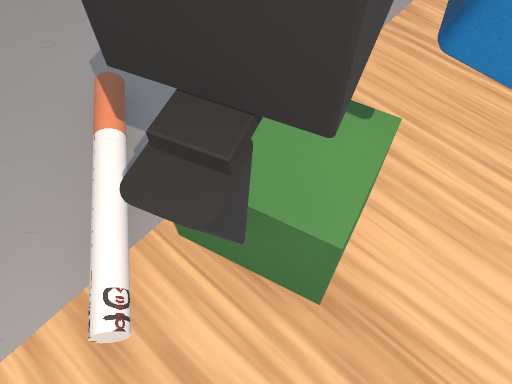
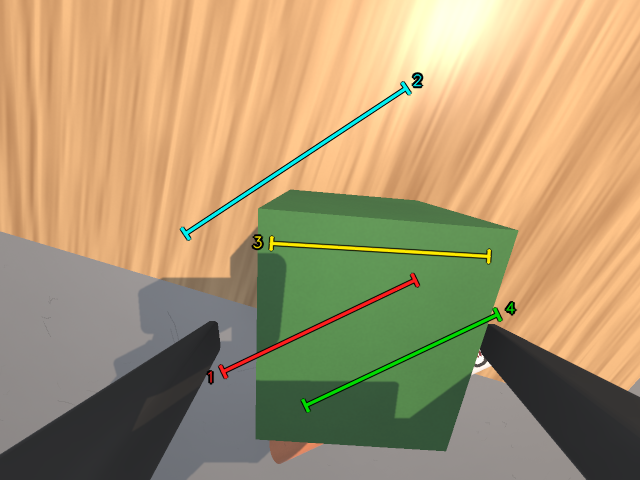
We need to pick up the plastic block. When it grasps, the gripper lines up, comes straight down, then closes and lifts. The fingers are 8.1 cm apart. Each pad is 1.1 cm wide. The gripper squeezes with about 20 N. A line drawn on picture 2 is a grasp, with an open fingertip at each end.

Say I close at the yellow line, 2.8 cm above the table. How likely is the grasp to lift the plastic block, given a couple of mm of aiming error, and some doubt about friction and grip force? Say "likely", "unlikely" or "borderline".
likely
